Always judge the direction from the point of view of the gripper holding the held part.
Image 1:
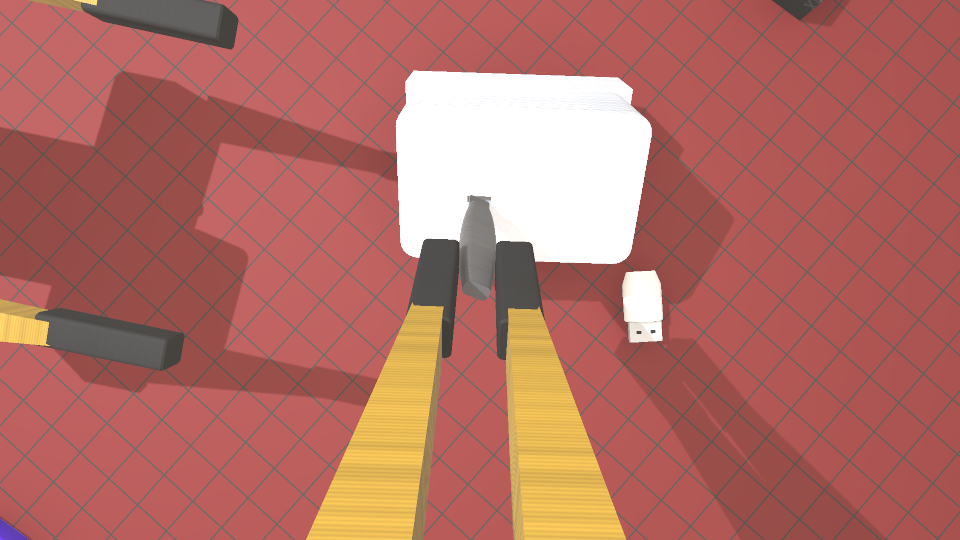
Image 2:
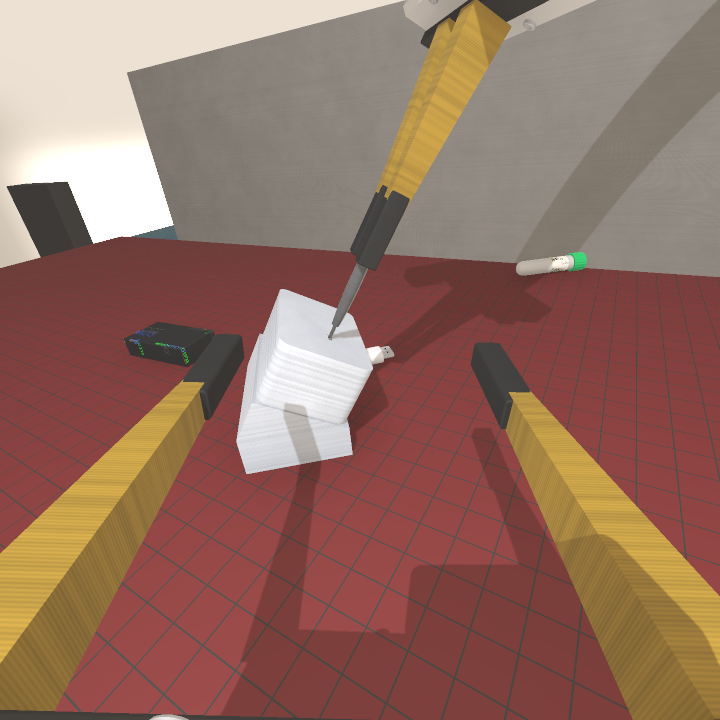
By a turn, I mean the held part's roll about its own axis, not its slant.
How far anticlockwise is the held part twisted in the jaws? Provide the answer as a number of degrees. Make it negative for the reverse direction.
-22.4

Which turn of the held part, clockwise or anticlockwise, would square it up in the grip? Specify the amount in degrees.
Anticlockwise, 22.4 degrees
